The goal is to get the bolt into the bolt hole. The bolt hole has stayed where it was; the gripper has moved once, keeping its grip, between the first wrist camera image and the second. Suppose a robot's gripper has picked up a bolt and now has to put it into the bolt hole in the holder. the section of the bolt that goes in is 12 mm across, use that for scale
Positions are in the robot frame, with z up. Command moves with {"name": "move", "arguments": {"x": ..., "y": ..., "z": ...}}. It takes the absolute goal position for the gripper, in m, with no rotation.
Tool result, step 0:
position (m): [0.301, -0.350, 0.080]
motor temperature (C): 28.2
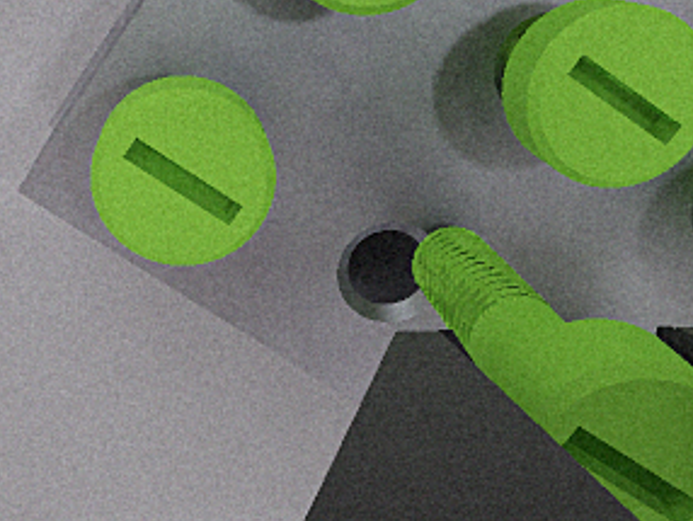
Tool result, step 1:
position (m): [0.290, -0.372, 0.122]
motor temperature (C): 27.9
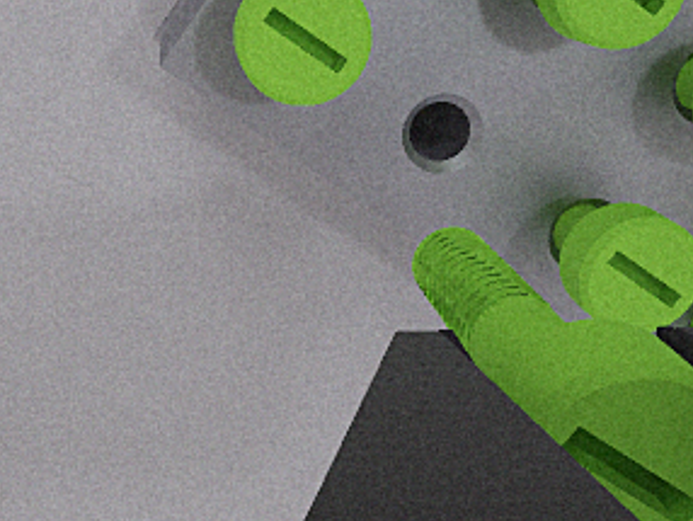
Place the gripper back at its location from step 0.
{"name": "move", "arguments": {"x": 0.301, "y": -0.350, "z": 0.080}}
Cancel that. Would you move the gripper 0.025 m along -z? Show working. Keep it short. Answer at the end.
Now at [0.290, -0.372, 0.122]
Move by [0.000, 0.000, -0.025]
x: 0.290 + 0.000 = 0.290
y: -0.372 + 0.000 = -0.372
z: 0.122 - 0.025 = 0.097
So: {"name": "move", "arguments": {"x": 0.290, "y": -0.372, "z": 0.097}}
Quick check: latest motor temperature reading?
27.9 C
